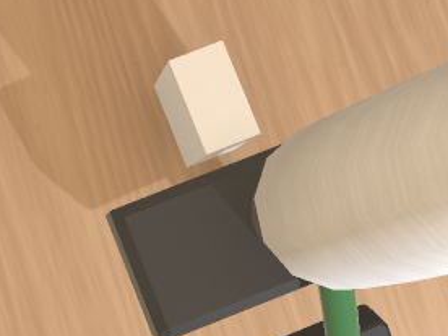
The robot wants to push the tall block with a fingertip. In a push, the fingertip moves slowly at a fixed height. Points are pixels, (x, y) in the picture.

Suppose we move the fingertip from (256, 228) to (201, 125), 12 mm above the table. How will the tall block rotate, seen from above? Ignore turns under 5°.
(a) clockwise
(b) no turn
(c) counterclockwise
b
